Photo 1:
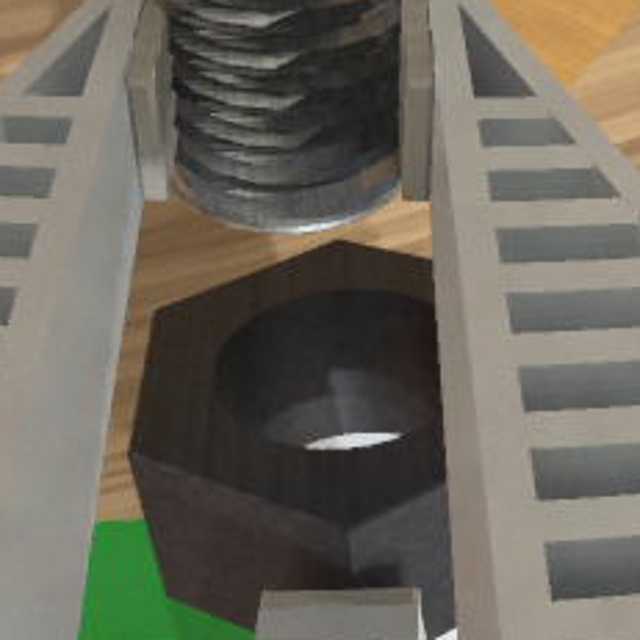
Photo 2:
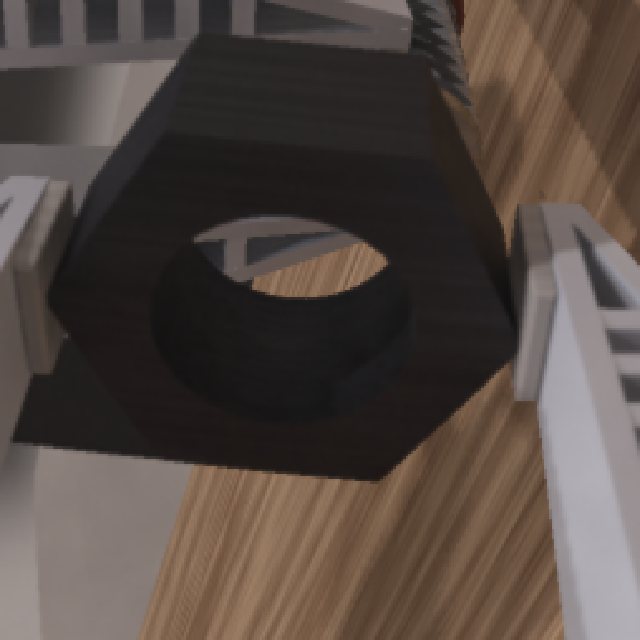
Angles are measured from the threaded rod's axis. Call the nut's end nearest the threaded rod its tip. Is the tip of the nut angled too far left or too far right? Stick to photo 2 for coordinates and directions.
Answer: Too far right

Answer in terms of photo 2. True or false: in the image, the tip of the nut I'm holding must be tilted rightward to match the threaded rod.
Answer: False

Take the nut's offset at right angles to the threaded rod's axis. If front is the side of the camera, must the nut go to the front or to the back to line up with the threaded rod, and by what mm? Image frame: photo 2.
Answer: To the back, 5.9 mm.

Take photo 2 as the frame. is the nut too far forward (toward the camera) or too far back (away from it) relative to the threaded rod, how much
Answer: too far forward, 5.9 mm

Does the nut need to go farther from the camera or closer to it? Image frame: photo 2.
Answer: Farther from the camera, by 5.9 mm.

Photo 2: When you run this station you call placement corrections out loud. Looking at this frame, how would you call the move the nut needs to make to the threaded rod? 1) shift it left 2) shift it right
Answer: 2

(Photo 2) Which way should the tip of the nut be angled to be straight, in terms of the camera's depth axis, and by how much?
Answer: Toward the camera, 5°

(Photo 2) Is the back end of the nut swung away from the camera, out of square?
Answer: No
